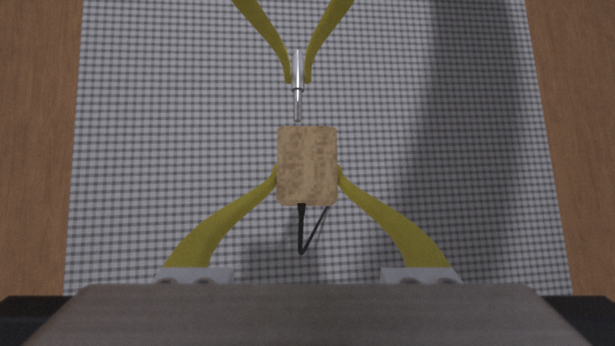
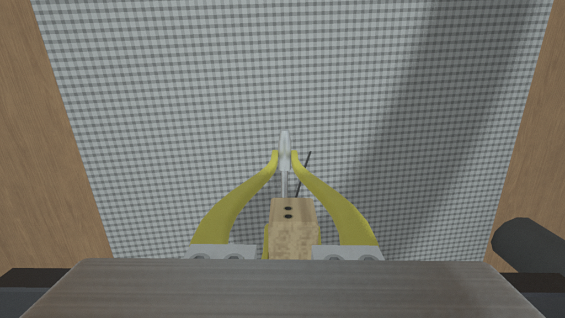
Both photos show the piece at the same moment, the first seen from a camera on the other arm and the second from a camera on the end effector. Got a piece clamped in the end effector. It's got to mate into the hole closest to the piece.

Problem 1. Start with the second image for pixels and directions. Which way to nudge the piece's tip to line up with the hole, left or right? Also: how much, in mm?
Right, 2.3 mm

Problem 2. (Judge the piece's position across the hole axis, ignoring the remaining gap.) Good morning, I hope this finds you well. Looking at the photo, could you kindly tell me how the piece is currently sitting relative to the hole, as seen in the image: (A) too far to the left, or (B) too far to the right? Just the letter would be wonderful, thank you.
A

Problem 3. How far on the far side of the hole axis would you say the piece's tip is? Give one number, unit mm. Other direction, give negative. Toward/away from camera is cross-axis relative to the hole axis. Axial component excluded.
-0.5

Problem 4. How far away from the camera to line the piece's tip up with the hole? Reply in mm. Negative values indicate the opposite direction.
0.5
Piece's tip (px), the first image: (297, 121)
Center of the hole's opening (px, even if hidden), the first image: (301, 136)
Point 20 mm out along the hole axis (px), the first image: (302, 100)
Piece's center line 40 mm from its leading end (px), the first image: (298, 53)
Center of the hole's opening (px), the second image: (288, 208)
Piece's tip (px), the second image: (284, 197)
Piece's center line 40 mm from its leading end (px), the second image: (284, 131)
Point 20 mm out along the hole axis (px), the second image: (288, 178)
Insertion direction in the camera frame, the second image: [0.00, 0.95, 0.32]
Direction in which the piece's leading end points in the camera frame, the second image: [0.00, 0.95, 0.32]
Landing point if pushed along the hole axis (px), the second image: (284, 208)
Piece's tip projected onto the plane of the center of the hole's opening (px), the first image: (297, 135)
